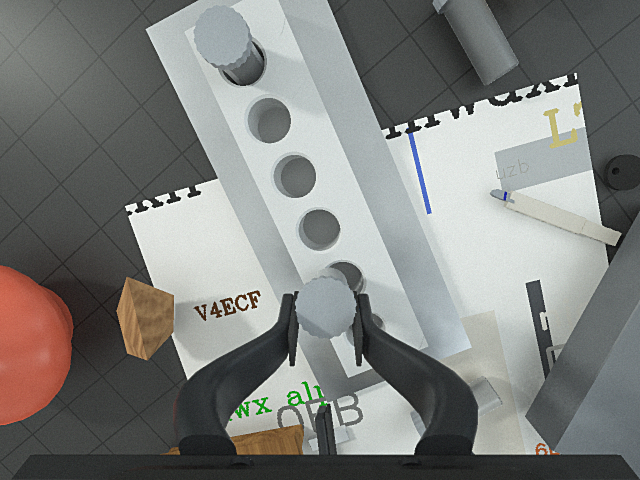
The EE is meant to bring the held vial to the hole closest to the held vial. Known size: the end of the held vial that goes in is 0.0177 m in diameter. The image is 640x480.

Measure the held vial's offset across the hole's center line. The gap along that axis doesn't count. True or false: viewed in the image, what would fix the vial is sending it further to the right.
True

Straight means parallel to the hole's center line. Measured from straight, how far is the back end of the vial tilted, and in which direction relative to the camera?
7°, toward the camera

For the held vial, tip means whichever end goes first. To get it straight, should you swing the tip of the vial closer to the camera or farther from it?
closer
